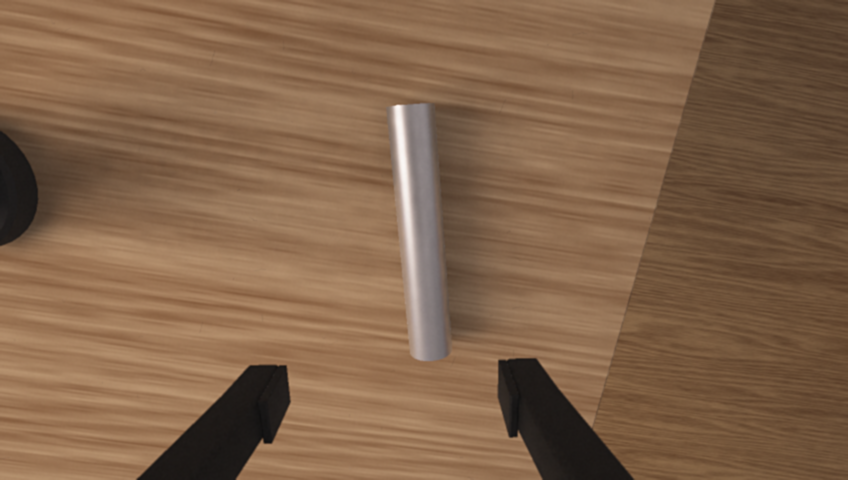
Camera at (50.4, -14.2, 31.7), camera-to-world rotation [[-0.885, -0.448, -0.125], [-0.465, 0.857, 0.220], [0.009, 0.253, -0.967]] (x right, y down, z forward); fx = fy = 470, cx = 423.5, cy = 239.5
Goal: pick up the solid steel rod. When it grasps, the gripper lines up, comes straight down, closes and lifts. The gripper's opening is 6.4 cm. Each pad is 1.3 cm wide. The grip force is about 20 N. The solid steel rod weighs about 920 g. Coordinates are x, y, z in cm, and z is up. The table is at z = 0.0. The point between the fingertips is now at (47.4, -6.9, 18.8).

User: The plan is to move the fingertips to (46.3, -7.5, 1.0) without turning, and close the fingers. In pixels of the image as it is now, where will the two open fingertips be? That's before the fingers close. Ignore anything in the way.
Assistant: (379, 238) and (474, 236)

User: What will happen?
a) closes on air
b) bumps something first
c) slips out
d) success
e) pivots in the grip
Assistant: d
